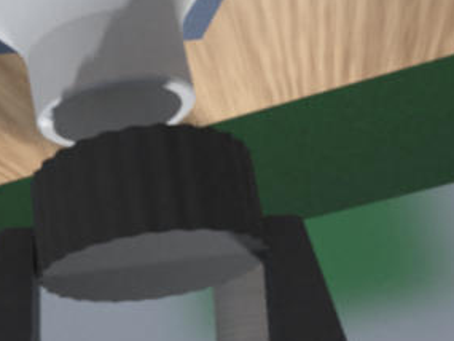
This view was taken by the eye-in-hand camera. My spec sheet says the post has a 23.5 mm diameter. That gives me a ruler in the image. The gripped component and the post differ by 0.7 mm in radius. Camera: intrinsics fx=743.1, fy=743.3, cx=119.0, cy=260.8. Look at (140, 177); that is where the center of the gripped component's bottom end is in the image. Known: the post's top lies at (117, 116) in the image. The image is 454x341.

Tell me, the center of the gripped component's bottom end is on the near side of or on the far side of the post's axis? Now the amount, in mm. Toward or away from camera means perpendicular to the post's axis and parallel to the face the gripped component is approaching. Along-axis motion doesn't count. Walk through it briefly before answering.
Leading end at (140, 177), post at (117, 116)
Gap along the axis ≈ 11.0 mm
Pushed straight on, it lands at (126, 104)
Its miss has a component of 10.2 px to the near side
Scale that way ≈ 2.83 px/mm
Offset = 10.2 / 2.83 = 3.6 mm
So: Near side, 3.6 mm

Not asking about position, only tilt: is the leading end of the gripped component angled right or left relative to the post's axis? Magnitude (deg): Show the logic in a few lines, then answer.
Leading end at (140, 177)
10 mm back along its center line: (150, 244)
If it were straight, that would be at (155, 246)
The difference has a component of 4.3 px left
At about 7.42 px/mm, that's 4.3 / 7.42 = 0.6 mm
Its back end leans asin(0.6 / 10) = 3° that way, so its leading end points right
So: Right, 3°

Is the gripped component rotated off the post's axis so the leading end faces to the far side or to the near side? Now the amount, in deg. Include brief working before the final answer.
If it were straight, the gripped component would be seen about 72° from end-on
It's seen about 66° from end-on
Its back end leans 72 - 66 = 6° to the near side, so its leading end points to the far side
So: Far side, 6°
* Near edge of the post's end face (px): (110, 83)
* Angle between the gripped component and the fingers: 5°
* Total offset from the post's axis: 3.9 mm
